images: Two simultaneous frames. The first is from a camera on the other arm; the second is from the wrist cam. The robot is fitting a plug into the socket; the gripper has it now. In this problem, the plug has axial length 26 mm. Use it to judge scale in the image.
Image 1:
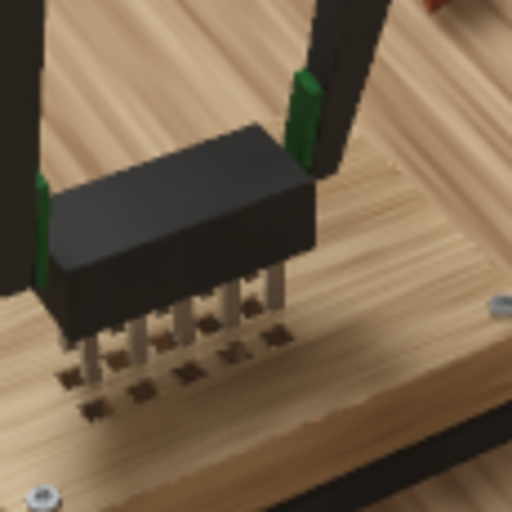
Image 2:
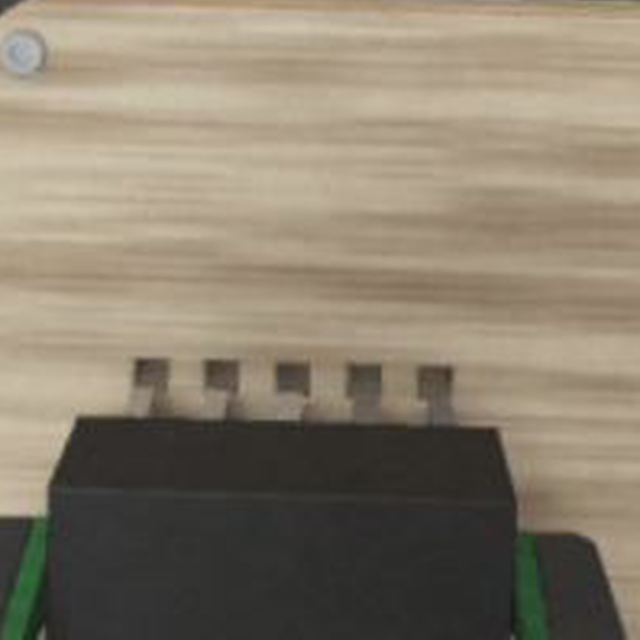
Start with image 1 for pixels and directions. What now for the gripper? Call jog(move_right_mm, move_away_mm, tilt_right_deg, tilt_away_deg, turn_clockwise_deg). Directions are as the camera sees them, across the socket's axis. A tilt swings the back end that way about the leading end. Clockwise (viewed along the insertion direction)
jog(0.2, -0.4, 0, 0, 0)
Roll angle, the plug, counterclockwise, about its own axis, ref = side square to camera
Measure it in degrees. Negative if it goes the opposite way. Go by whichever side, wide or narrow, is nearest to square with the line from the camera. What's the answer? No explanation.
+25.8
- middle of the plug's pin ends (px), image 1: (173, 326)
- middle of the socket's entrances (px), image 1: (176, 356)
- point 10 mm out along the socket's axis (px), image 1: (173, 308)
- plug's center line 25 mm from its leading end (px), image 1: (166, 199)
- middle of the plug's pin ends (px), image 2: (290, 439)
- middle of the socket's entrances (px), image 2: (292, 416)
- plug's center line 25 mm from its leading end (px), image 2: (280, 582)
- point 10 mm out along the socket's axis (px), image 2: (288, 462)
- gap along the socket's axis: 6 mm
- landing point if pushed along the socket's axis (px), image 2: (292, 412)
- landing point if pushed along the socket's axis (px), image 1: (174, 354)
